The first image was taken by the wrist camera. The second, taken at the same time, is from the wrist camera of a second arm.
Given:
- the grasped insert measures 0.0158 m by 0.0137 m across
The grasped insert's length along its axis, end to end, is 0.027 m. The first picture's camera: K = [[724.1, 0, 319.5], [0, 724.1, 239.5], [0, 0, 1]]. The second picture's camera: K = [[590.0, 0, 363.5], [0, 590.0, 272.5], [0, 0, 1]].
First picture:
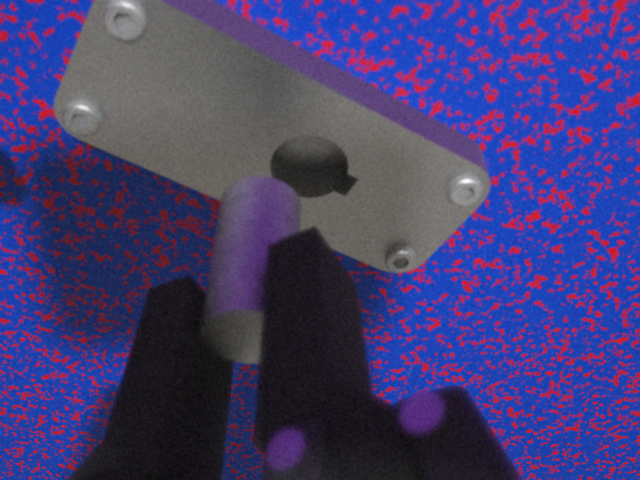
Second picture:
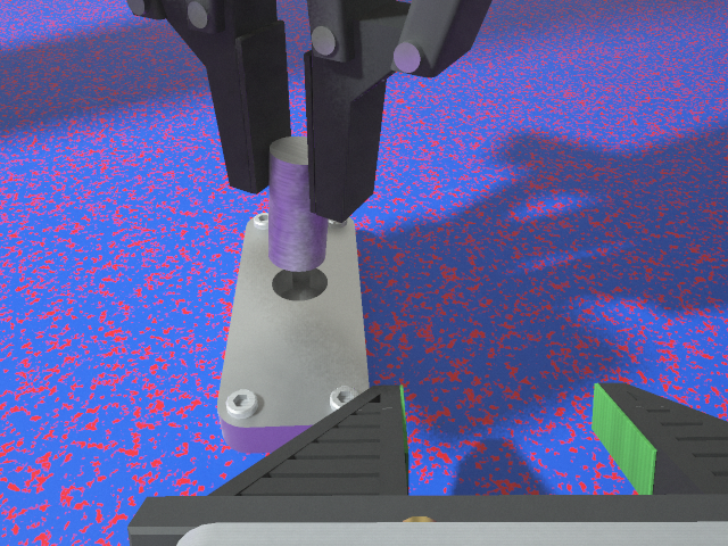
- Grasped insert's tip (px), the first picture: (261, 205)
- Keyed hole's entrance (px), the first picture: (309, 167)
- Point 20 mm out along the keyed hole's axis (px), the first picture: (308, 238)
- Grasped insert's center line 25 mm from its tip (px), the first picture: (248, 325)
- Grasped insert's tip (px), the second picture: (297, 254)
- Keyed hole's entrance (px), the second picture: (299, 282)
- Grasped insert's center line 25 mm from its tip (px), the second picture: (301, 159)
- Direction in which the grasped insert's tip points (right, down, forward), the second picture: [-0.10, 0.79, 0.60]
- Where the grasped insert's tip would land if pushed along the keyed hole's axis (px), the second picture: (300, 305)
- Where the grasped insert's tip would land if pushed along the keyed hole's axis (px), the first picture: (266, 148)
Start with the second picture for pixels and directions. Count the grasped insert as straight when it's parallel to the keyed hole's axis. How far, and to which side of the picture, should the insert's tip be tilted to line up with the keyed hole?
5° to the right
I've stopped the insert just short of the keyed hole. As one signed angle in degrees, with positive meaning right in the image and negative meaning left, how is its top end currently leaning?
5°
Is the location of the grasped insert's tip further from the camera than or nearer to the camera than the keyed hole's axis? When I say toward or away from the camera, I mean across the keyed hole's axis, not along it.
Nearer
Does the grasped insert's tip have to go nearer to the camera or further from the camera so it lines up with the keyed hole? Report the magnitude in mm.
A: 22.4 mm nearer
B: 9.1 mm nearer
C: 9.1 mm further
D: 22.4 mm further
C
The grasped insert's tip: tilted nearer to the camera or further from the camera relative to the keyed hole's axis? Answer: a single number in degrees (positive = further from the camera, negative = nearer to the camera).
-1
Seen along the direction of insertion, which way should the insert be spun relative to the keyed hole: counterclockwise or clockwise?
It should be spun counterclockwise.
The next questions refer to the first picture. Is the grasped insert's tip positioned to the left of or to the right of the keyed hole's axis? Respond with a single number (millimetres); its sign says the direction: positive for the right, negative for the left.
-8.3
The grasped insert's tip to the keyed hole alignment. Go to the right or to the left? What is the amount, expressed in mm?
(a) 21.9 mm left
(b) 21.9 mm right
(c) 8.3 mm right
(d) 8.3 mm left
c
